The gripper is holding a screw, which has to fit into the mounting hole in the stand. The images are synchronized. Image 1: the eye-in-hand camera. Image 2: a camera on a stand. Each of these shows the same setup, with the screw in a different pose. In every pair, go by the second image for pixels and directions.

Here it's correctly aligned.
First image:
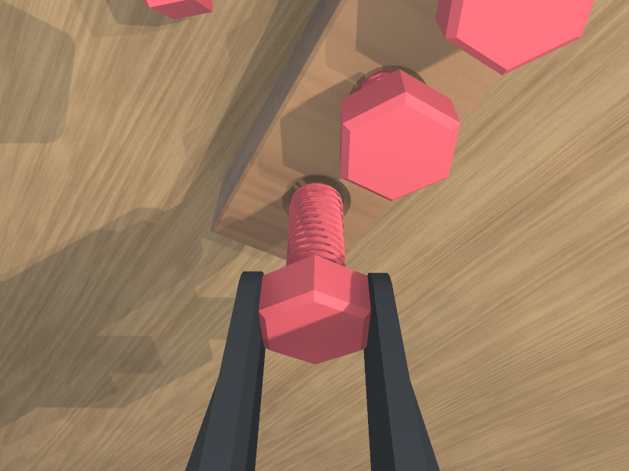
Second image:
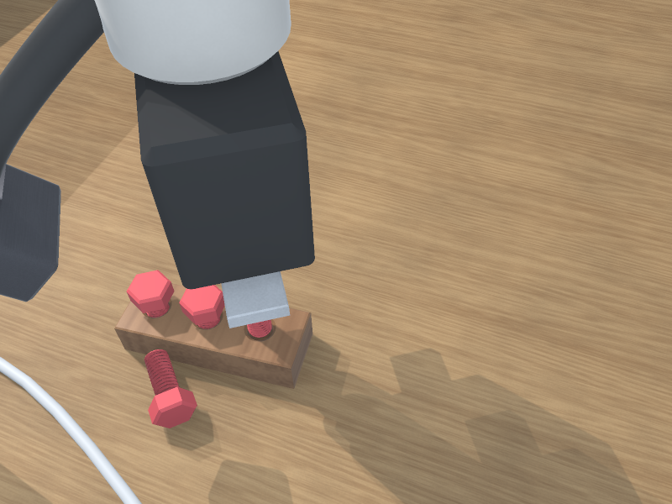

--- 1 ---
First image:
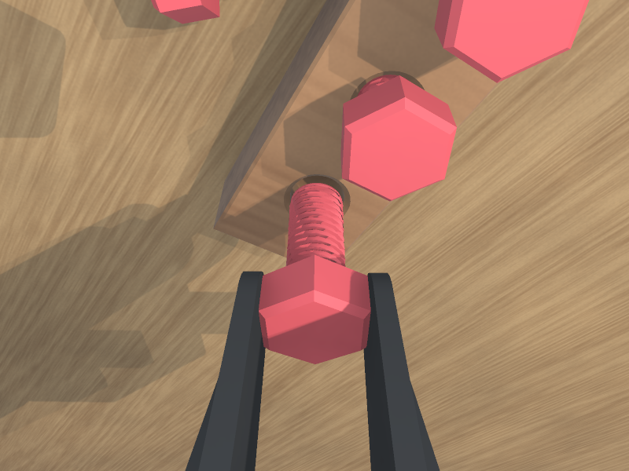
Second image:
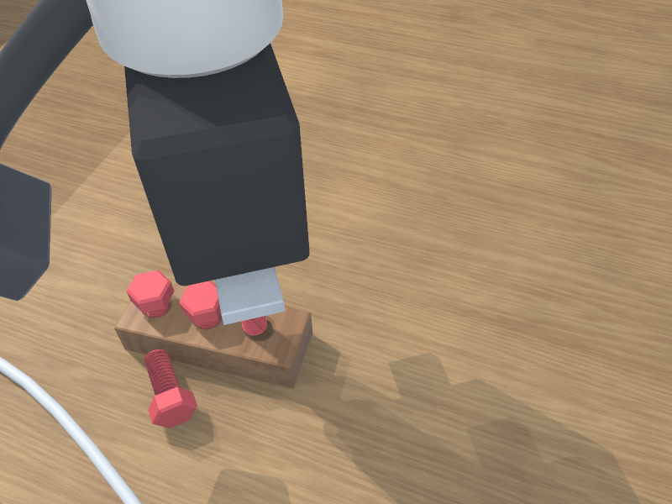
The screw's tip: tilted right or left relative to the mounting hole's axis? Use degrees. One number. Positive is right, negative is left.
0
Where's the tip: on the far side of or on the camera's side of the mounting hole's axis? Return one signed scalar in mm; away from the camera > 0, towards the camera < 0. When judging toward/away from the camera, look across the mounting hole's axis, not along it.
-0.2
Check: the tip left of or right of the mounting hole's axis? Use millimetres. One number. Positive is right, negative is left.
-2.2
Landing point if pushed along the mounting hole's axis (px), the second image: (255, 329)
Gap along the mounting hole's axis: 3.0 mm
